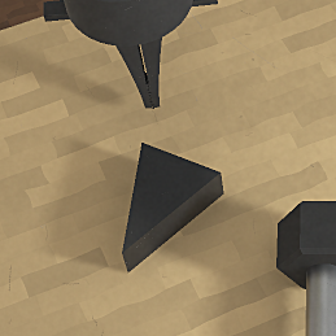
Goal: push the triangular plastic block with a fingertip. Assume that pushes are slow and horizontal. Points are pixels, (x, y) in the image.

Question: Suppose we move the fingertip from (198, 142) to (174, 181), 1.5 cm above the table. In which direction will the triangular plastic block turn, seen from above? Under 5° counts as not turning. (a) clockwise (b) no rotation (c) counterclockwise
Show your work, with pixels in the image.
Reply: In the image, it goes mostly down.
The center of mass is at (164, 198).
The push's line passes through the center of mass.
Pushing down, through the center of mass, slides it with almost no turn.
Answer: b
